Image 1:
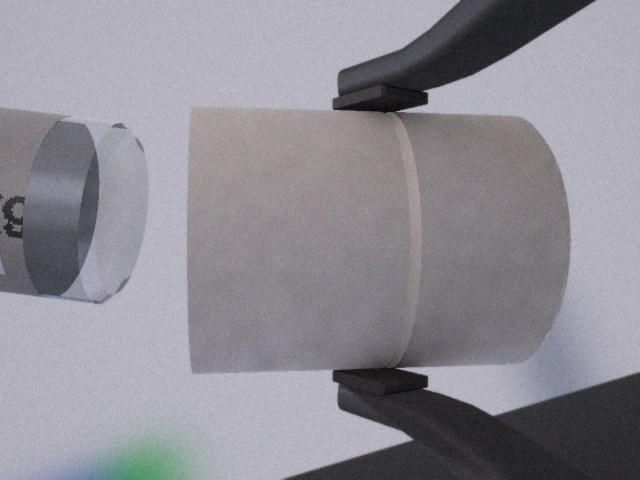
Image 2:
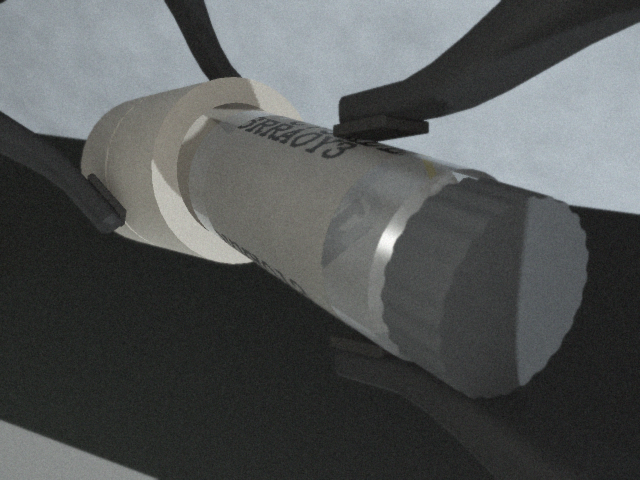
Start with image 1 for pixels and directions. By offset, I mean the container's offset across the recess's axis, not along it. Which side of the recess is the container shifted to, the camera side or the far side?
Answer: The camera side, 1 mm.
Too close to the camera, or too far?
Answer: Too close.
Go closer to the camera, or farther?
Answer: Farther.
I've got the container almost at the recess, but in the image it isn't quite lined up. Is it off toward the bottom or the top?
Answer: top
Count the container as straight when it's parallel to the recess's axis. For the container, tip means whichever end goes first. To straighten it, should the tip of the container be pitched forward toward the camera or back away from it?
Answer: The tip should be pitched back away from the camera.
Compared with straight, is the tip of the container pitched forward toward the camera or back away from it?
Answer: The tip is pitched forward toward the camera.
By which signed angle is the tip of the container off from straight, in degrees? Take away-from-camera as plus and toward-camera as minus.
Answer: -9°
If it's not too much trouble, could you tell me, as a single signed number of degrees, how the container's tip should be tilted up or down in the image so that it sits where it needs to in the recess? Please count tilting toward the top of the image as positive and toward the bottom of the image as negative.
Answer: +7°
